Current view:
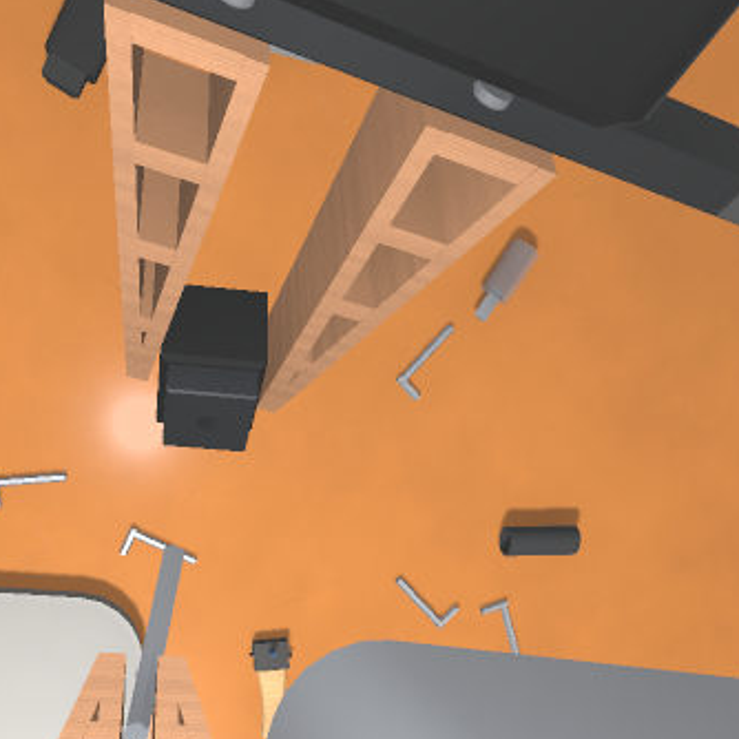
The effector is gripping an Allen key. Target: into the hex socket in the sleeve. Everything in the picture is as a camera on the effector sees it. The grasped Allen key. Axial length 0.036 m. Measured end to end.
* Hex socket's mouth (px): [207, 423]
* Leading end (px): [174, 550]
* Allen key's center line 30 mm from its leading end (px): [139, 715]
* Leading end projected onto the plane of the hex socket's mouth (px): [180, 422]
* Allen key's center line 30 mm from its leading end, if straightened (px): [166, 724]
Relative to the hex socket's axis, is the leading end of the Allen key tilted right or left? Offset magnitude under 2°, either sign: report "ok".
Right
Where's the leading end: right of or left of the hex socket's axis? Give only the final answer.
Left
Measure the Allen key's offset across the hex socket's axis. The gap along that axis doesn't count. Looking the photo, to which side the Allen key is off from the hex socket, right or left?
Left
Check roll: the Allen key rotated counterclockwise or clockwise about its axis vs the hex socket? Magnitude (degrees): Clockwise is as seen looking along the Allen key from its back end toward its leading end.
Can't tell exactly from this view: probably between 29° clockwise and 10° counterclockwise. I'd look again from closer, or from another side.
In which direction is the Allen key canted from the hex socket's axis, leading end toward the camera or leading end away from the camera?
Away
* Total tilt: 9°
